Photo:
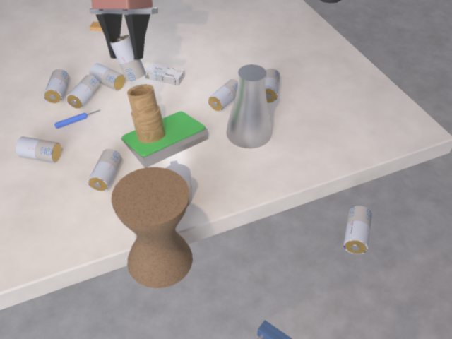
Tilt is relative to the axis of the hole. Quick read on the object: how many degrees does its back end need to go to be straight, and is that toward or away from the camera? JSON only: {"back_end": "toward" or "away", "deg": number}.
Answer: {"back_end": "toward", "deg": 7}
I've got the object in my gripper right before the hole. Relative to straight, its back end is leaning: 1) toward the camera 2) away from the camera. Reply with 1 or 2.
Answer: 2
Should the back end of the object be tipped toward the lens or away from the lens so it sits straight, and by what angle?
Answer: Toward the lens, 7°
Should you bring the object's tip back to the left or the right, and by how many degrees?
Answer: The left, 9°
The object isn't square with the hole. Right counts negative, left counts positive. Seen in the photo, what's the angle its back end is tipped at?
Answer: 9°
